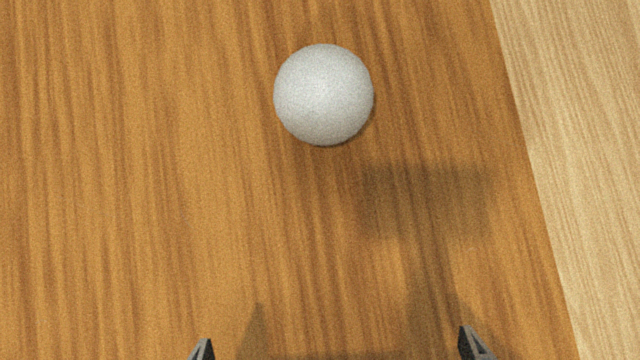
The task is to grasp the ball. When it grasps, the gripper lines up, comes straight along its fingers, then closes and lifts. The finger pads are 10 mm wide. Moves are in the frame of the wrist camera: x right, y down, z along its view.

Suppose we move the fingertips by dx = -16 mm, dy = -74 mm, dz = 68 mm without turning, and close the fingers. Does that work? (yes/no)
no

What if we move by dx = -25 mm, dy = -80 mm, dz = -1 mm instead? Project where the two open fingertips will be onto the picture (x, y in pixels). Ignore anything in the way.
(136, 105) and (382, 92)
